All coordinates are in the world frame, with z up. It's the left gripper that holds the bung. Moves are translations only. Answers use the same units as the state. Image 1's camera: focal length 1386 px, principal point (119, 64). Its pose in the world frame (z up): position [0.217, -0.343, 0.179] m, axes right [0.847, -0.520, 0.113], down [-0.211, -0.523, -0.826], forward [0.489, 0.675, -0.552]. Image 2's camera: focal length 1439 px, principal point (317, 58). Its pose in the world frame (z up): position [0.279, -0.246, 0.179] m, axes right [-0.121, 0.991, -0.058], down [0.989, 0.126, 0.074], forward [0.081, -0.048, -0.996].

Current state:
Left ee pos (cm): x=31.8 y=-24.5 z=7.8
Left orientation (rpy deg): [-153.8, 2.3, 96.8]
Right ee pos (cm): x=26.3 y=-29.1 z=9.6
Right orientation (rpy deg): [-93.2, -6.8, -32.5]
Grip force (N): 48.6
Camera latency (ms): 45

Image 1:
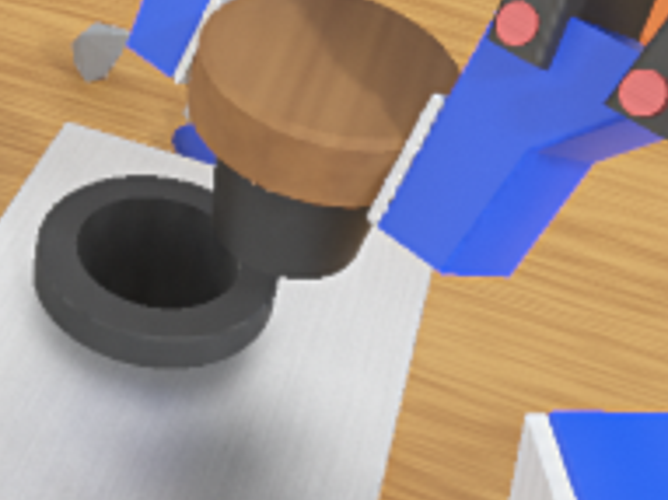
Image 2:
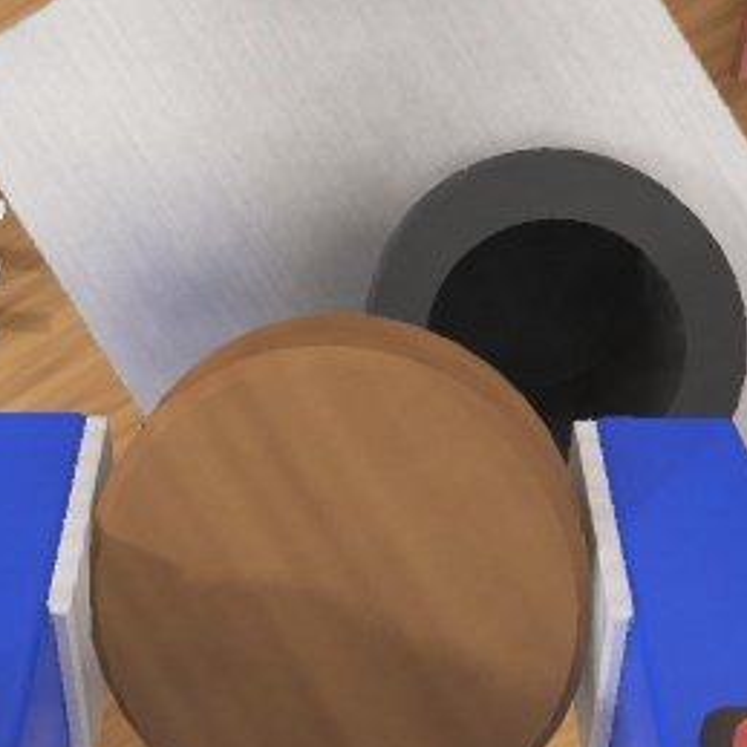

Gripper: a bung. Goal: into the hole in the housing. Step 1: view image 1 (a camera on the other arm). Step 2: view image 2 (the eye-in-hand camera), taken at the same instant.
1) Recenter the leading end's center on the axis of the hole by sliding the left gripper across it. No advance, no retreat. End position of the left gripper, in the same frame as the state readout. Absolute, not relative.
x=31.1 y=-22.9 z=7.8
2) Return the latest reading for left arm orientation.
[-153.8, 2.3, 96.8]
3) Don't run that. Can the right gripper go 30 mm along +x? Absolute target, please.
x=29.3 y=-29.1 z=9.6
